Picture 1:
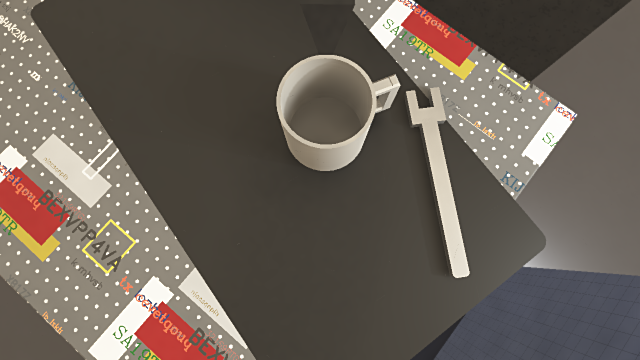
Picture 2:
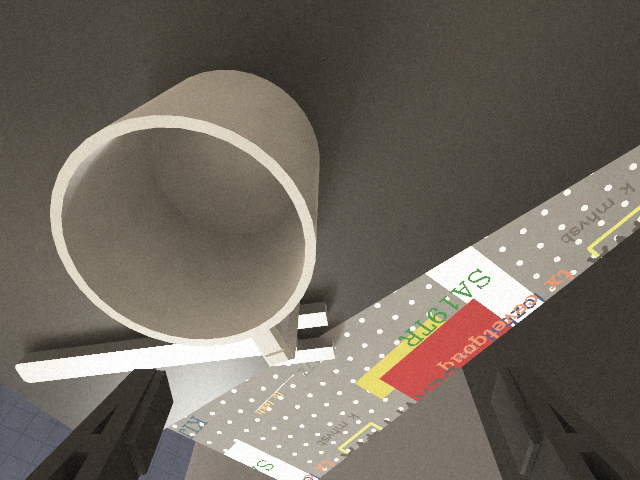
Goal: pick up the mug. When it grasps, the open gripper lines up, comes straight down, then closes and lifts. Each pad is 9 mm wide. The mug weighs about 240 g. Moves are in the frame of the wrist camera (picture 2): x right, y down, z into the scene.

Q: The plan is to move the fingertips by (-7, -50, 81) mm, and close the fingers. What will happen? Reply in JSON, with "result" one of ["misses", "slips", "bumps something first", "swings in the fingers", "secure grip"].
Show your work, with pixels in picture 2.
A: Open fingertips: (223, 190) and (394, 187)
Their height above the table: 53 mm
Way in: clear.
The fingers overlap it by 34 mm from their tips.
Width at the pads: 3 mm
Once gripped, the pads press on it head-on.
Weight: about 240 g
Center of mass: (224, 199), 40 mm horizontally from the middle of where it's gripped
The pads can hold that.
Answer: {"result": "secure grip"}
